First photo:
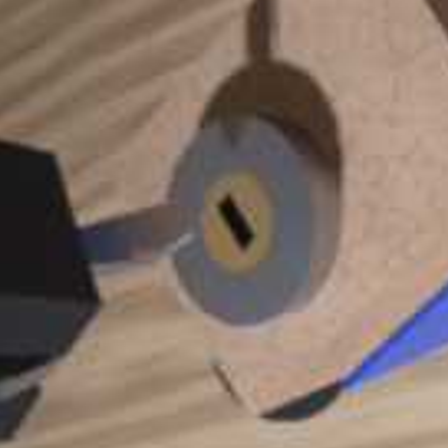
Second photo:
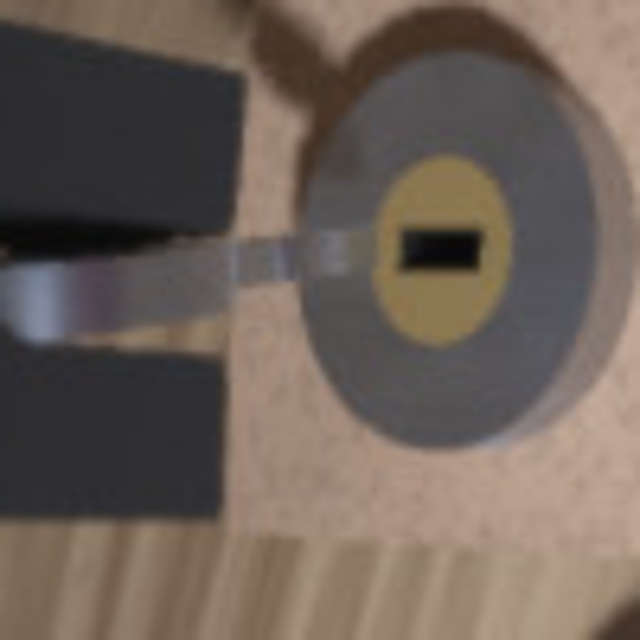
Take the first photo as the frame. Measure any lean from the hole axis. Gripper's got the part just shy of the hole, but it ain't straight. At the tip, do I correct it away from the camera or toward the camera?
Away
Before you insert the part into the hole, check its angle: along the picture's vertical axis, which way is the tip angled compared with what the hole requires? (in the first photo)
Up
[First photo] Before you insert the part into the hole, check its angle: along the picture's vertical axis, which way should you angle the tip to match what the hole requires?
Down
